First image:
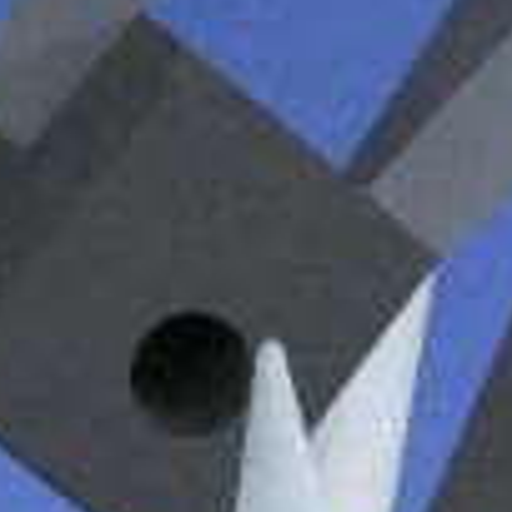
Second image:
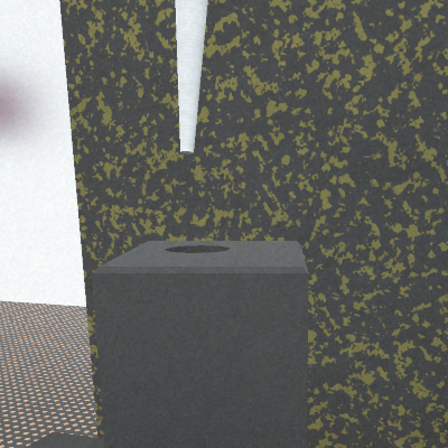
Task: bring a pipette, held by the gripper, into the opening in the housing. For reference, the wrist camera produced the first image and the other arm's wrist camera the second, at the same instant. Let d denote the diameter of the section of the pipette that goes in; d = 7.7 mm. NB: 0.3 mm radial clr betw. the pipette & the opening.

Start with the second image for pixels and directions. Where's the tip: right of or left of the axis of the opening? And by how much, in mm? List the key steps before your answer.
Tip at (187, 152), opening at (197, 249)
Gap along the axis ≈ 12.0 mm
Pushed straight in, it lands at (190, 253)
Its miss has a component of 7.2 px left
Scale that way ≈ 7.96 px/mm
Offset = 7.2 / 7.96 = 0.9 mm
=> Left, 0.9 mm
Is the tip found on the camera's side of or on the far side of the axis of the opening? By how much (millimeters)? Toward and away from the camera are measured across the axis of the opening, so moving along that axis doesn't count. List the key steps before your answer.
The second image: tip at (187, 152), opening at (197, 249)
The first image: tip at (270, 353), opening at (191, 374)
Let g be the gap along the axis, d the offset away from the second image's camera, and s the offset to the right in the second image
s ≈ -0.9 mm
In the second image it looks 11.3 mm out along the axis: 0.99 g + 0.11 d = 11.3
In the first image it looks 4.9 mm across the axis (right is positive): -0.88 d - 0.48 s = 4.9
Solving: g = 12.0 mm, d = -5.1 mm
=> Camera's side, 5.1 mm
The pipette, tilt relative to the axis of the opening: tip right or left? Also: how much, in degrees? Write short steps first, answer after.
Tip at (187, 152)
10 mm back along its center line: (189, 65)
If it were straight, that would be at (183, 61)
The difference has a component of 5.6 px right
At about 8.75 px/mm, that's 5.6 / 8.75 = 0.6 mm
Its back end leans asin(0.6 / 10) = 3° that way, so its tip points left
=> Left, 3°
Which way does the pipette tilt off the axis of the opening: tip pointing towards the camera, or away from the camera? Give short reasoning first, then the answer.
If it were straight, the pipette would be seen about 92° from end-on
It's seen about 101° from end-on
Its back end leans 101 - 92 = 9° away from the camera, so its tip points towards the camera
=> Towards
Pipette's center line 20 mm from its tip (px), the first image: (278, 473)
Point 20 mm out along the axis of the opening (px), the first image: (236, 451)
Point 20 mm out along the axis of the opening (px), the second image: (192, 85)
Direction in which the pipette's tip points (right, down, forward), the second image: [-0.04, 1.00, 0.08]
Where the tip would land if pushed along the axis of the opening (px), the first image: (241, 313)
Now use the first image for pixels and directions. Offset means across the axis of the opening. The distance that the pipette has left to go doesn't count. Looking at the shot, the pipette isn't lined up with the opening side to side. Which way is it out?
Right
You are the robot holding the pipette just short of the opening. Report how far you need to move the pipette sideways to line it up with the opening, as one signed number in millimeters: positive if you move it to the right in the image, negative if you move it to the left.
-3.4 mm
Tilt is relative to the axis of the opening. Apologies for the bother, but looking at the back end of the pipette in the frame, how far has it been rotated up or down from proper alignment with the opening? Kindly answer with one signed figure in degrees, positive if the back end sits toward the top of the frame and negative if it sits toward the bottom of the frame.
-6°
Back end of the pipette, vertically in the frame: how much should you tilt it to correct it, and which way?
6°, up
